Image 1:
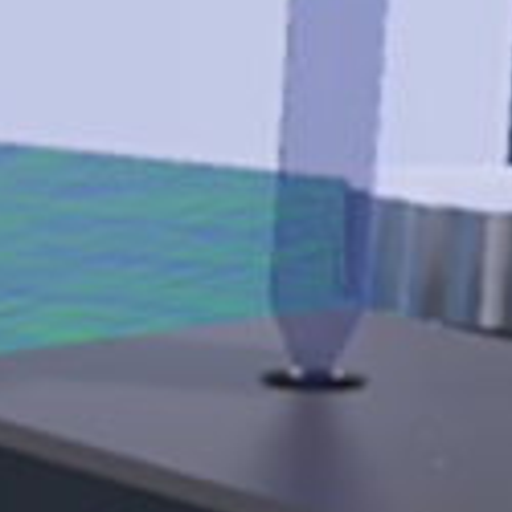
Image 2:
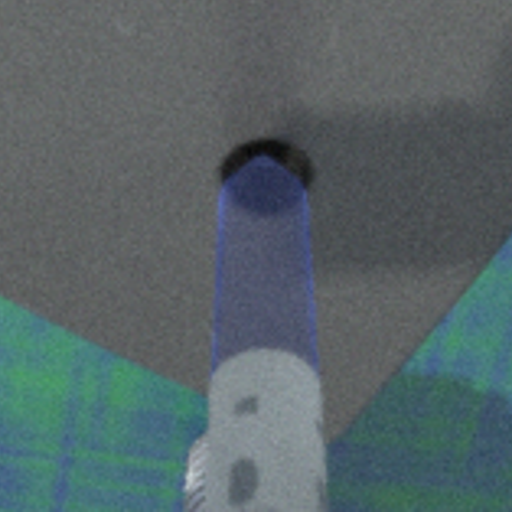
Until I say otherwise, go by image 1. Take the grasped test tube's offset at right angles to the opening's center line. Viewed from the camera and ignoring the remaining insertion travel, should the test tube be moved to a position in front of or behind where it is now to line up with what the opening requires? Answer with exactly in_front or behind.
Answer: behind
